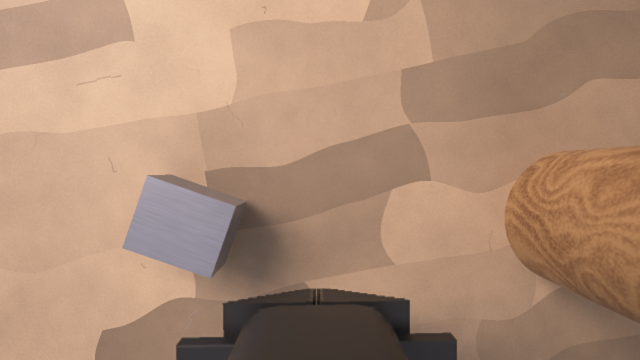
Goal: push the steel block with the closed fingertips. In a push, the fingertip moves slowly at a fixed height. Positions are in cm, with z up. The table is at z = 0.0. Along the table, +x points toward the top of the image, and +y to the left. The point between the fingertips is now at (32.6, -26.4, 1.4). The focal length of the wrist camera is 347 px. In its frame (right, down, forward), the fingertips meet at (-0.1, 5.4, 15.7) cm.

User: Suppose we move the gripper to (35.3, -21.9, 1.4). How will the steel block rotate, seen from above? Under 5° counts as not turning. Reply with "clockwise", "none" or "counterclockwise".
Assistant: none

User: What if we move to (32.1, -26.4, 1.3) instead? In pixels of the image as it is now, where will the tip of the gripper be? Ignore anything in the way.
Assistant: (316, 309)

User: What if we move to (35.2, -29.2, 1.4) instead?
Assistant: (378, 241)

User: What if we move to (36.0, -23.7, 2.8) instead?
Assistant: (250, 228)
